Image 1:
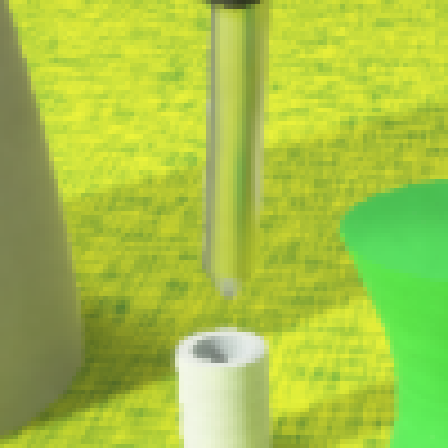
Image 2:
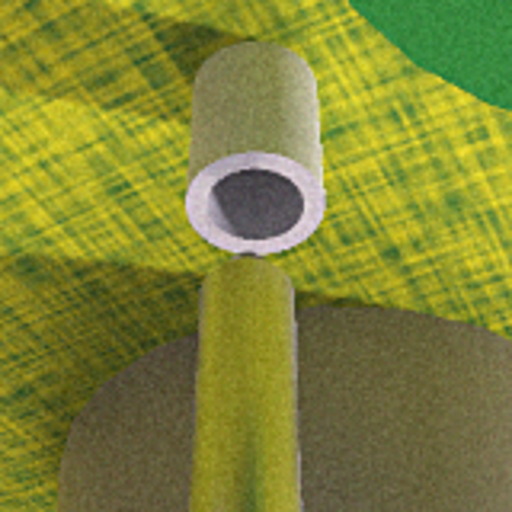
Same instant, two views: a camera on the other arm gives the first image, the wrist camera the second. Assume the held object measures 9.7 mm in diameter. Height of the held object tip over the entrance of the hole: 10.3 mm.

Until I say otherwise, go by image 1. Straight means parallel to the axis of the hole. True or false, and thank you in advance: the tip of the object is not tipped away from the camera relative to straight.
False

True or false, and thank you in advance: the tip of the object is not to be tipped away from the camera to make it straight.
True
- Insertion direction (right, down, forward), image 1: [0.04, 0.91, 0.40]
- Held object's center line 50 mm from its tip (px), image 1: [240, 15]
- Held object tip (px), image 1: [228, 295]

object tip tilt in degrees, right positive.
-5

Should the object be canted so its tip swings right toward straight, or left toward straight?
Right
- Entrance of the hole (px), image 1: [222, 348]
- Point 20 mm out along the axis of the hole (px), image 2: [255, 335]
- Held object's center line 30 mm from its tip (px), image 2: [245, 473]
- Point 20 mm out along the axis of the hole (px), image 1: [216, 242]
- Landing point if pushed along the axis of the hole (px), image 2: [247, 196]
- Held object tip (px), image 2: [247, 259]
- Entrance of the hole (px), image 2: [255, 205]
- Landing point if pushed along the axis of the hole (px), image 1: [231, 348]
